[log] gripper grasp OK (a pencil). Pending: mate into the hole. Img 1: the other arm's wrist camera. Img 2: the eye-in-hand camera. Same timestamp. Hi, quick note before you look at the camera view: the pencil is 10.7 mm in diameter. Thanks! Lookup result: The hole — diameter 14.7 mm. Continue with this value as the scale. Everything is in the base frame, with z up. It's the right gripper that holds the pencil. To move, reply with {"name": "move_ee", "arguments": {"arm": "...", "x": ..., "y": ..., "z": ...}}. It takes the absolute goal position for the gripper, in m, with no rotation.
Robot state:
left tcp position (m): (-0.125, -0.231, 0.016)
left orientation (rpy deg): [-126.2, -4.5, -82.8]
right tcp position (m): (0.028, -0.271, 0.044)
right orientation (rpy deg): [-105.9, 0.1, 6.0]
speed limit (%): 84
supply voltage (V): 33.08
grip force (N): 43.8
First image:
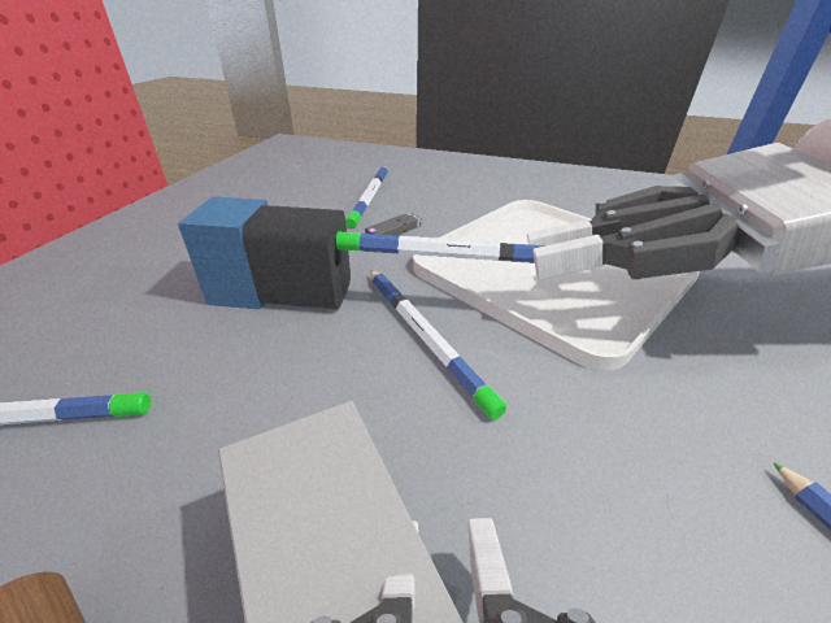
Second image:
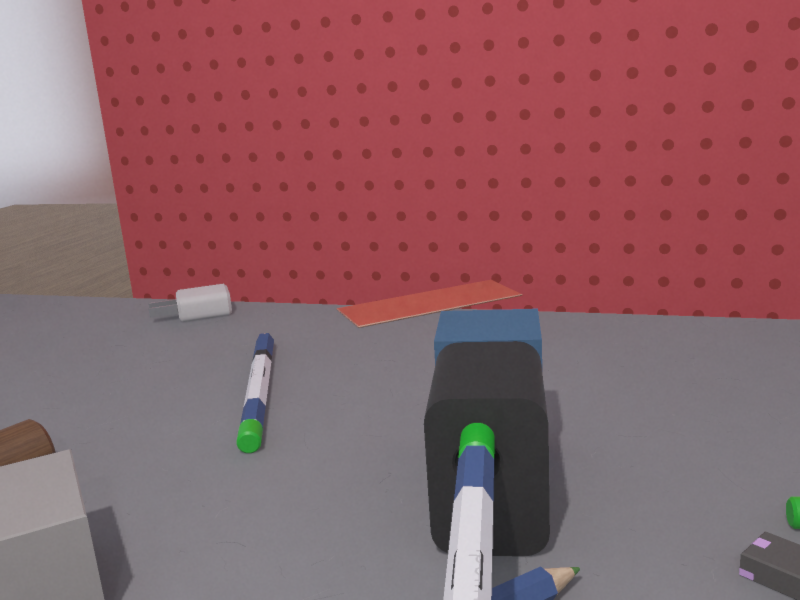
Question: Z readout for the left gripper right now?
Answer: 0.016 m
